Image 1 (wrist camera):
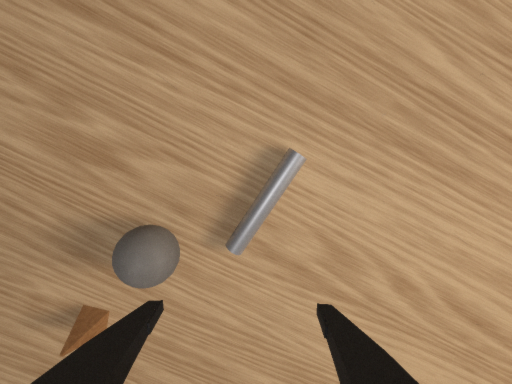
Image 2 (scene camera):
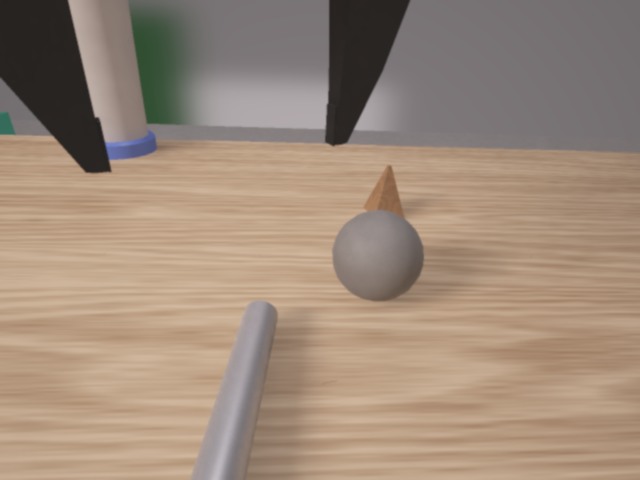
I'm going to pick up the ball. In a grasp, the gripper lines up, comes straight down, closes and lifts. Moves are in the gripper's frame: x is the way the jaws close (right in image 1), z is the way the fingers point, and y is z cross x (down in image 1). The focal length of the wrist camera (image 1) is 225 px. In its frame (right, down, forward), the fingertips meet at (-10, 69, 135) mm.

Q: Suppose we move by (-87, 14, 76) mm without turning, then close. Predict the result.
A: It's held firmly, and lifts cleanly.

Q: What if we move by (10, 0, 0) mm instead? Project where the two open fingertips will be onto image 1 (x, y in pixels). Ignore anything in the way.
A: (179, 305) and (332, 308)

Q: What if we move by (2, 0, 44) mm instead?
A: (188, 265) and (305, 267)
